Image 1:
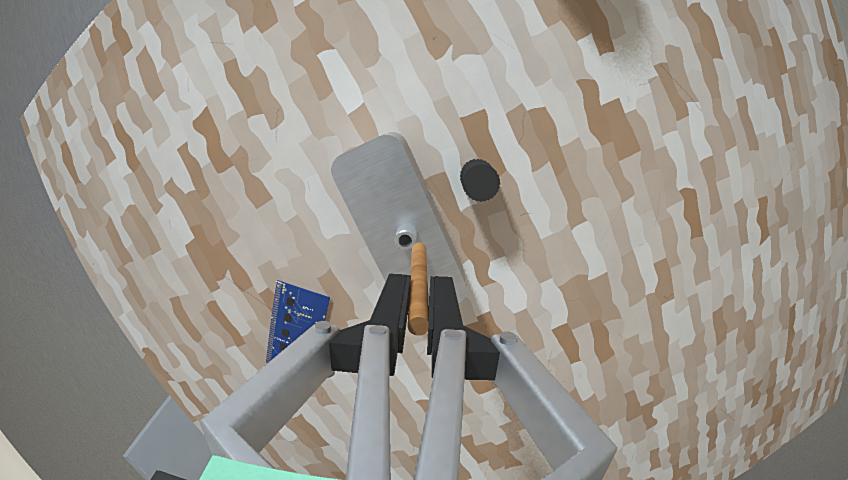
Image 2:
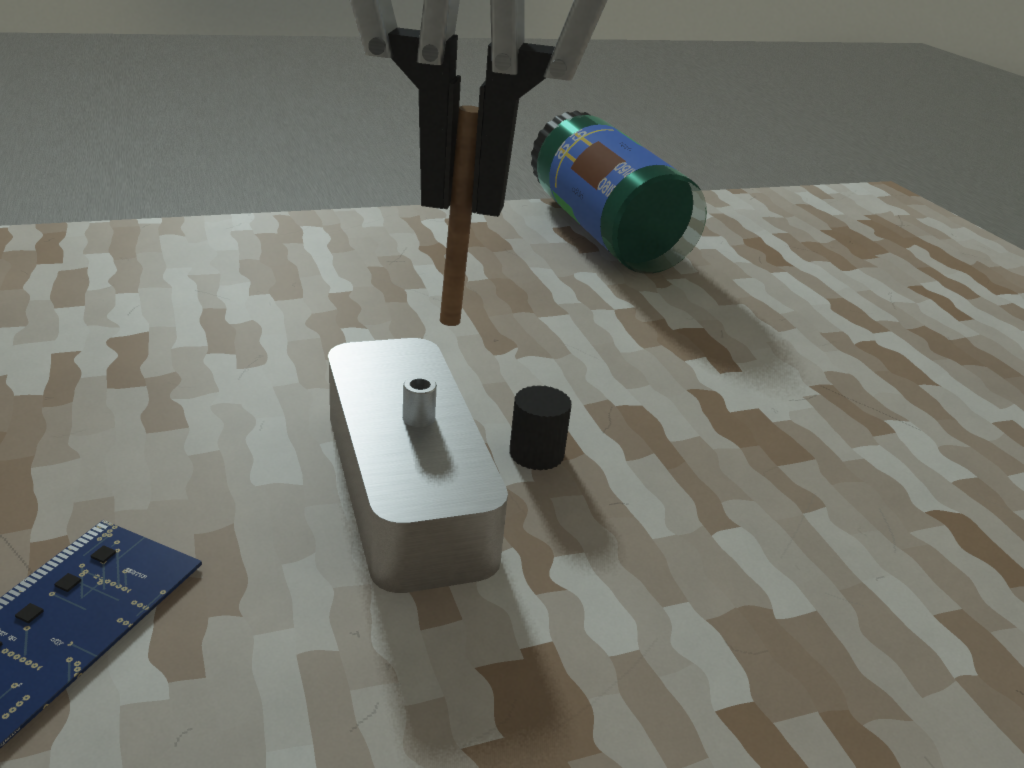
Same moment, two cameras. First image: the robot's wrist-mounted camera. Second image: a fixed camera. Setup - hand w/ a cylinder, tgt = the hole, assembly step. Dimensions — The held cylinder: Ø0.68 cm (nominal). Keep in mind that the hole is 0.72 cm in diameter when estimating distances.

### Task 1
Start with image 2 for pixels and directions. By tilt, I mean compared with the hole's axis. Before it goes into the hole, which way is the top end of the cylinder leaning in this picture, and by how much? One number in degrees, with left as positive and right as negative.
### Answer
-2°
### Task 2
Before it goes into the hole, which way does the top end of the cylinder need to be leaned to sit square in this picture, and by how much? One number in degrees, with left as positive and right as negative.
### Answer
2°
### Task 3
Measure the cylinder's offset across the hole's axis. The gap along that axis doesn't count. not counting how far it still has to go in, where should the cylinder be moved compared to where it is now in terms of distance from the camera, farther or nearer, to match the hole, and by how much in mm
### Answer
nearer, 2.4 mm
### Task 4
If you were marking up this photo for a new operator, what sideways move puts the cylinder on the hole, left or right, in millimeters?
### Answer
Left, 8.9 mm
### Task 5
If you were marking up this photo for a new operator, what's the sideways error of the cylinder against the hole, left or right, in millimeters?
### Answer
Right, 8.9 mm
